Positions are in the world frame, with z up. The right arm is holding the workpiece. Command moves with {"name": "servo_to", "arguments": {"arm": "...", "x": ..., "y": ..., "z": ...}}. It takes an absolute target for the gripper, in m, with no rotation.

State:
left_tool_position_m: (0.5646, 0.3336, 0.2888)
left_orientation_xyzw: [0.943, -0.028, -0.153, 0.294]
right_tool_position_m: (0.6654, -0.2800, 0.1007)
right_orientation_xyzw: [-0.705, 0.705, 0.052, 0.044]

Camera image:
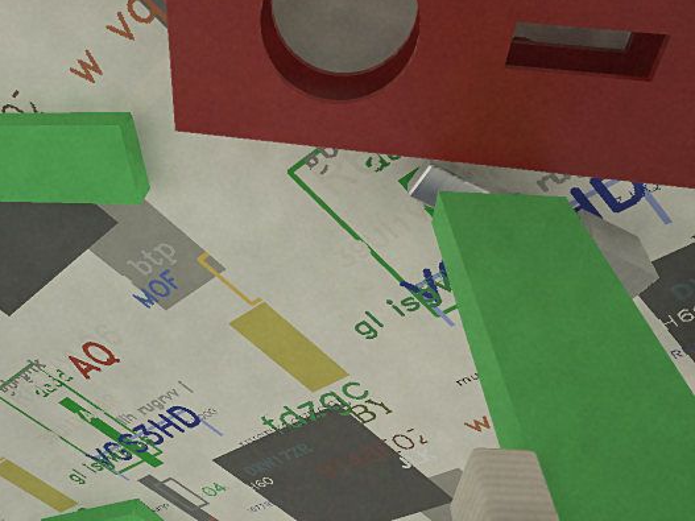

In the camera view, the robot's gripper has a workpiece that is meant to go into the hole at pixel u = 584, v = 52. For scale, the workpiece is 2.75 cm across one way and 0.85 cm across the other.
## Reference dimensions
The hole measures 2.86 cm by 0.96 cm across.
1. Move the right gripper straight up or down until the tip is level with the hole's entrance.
{"name": "servo_to", "arguments": {"arm": "right", "x": 0.6654, "y": -0.2800, "z": 0.0928}}
